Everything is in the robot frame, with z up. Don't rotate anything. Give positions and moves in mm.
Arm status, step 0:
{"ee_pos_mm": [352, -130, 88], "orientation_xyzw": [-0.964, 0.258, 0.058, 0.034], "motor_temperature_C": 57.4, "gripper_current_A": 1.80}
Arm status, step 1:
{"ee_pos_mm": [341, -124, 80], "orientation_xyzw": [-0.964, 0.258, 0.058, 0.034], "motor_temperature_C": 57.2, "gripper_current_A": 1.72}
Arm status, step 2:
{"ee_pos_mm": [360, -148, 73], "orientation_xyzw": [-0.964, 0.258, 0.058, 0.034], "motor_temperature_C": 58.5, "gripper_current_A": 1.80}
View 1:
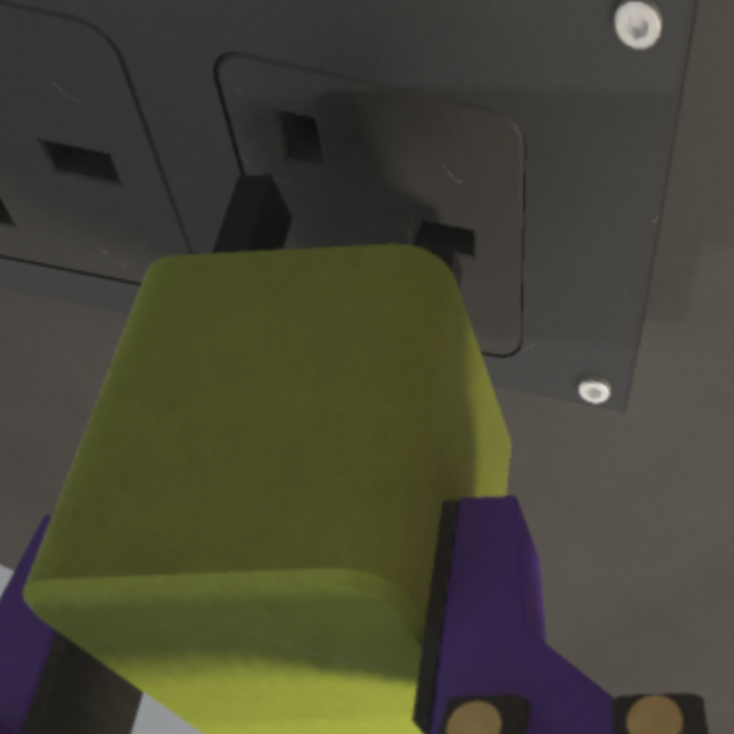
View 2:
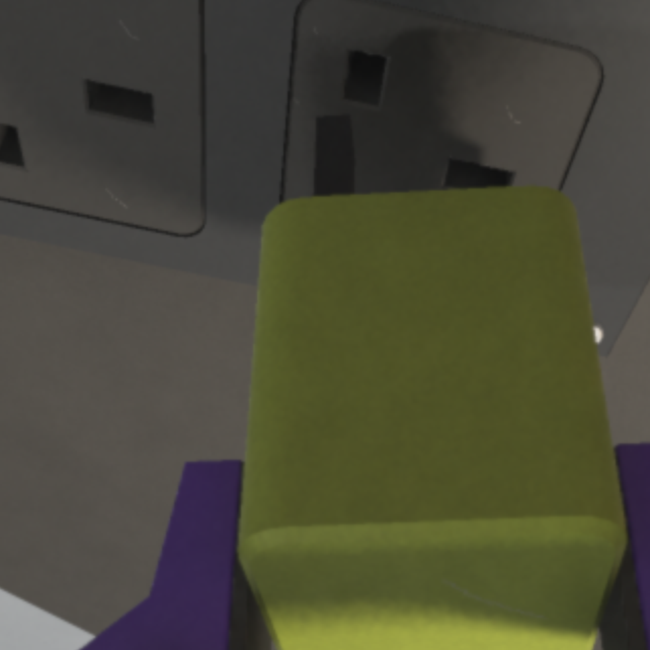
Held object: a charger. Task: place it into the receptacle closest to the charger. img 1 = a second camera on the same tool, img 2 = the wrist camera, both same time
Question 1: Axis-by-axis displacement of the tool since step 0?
[8, -18, -15]
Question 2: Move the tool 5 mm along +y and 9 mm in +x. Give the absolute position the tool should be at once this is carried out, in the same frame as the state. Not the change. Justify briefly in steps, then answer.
Now at [360, -148, 73]
Move by [9, 5, 0]
x: 360 + 9 = 369
y: -148 + 5 = -143
z: 73 + 0 = 73
Answer: [369, -143, 73]
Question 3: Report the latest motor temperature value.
58.5 C
